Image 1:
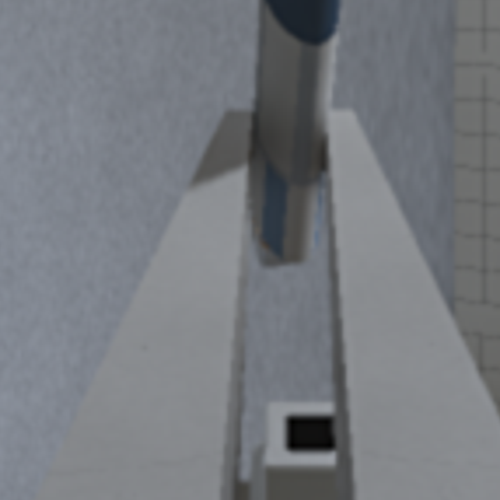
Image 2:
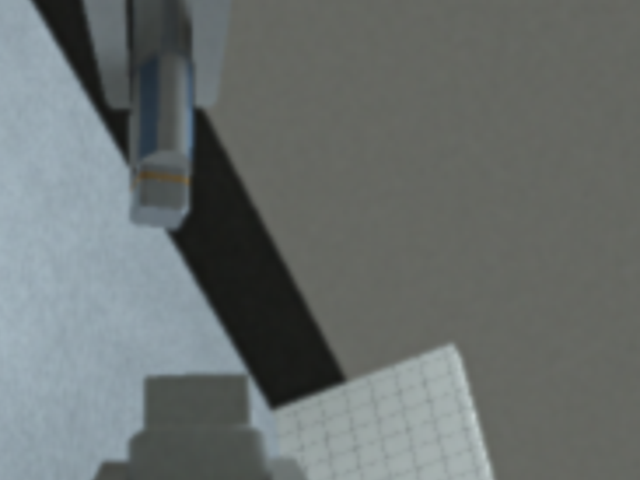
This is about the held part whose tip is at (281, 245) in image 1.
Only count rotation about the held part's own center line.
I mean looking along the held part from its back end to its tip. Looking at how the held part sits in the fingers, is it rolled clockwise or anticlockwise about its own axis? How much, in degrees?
15° anticlockwise
